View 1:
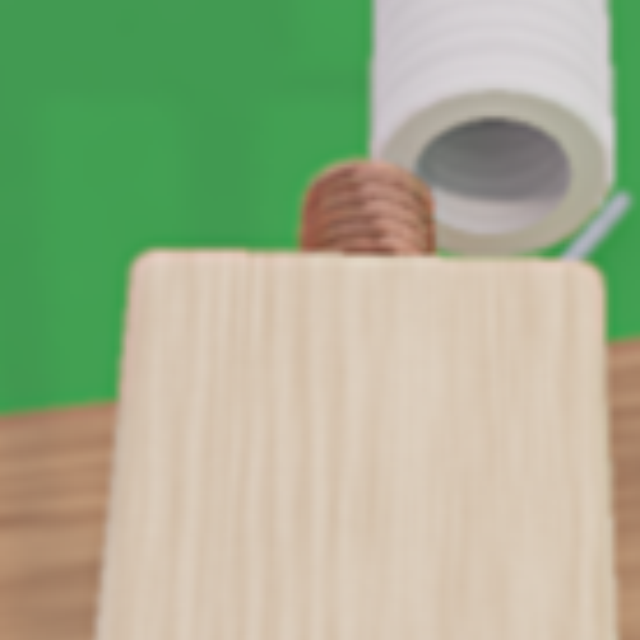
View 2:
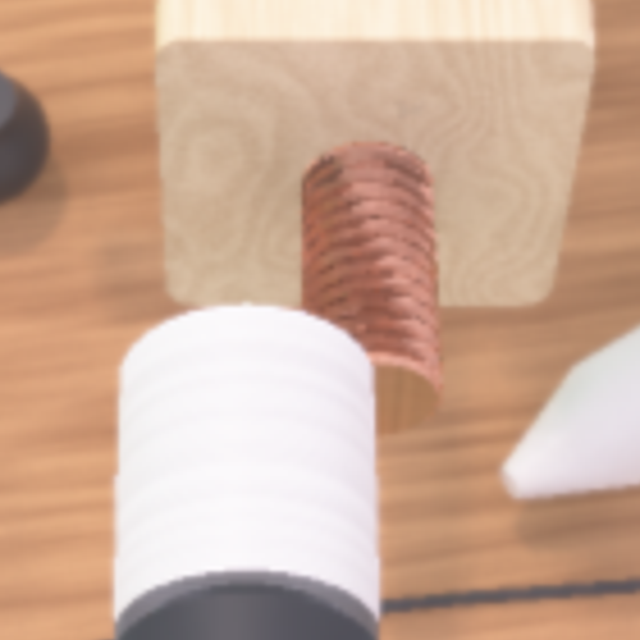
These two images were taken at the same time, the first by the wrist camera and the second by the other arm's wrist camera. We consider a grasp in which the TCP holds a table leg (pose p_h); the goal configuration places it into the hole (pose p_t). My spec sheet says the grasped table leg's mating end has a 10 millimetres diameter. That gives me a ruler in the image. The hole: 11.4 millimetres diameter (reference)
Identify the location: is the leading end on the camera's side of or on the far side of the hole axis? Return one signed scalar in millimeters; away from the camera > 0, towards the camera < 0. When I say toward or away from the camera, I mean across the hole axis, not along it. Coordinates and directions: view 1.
2.8
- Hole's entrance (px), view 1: (491, 176)
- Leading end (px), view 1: (368, 206)
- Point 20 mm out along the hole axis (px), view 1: (493, 393)
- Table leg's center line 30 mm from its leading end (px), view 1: (358, 539)
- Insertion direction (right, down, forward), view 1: [0.04, -0.84, 0.54]
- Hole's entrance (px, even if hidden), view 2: (246, 377)
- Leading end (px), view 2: (372, 400)
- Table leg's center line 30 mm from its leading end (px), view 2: (363, 66)
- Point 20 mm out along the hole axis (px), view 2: (246, 146)
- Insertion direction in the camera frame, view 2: [0.00, 0.90, -0.44]
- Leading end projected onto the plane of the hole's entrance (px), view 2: (372, 402)
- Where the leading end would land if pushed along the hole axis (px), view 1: (368, 204)

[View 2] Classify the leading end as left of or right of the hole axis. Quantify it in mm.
Right, 8.7 mm

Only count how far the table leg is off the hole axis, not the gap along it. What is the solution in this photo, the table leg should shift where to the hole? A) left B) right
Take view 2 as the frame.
A
